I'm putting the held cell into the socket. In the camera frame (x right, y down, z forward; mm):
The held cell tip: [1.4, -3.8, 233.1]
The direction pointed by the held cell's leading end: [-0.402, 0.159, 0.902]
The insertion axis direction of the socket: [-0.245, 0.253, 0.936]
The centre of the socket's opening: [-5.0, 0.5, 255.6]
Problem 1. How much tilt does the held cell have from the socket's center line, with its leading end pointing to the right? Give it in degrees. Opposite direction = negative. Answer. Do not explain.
-10
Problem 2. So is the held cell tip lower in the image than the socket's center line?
Yes
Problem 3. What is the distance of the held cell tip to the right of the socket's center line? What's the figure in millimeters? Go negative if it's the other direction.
1
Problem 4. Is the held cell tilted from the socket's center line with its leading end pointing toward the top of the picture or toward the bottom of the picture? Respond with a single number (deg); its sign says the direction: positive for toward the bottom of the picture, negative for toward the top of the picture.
-5
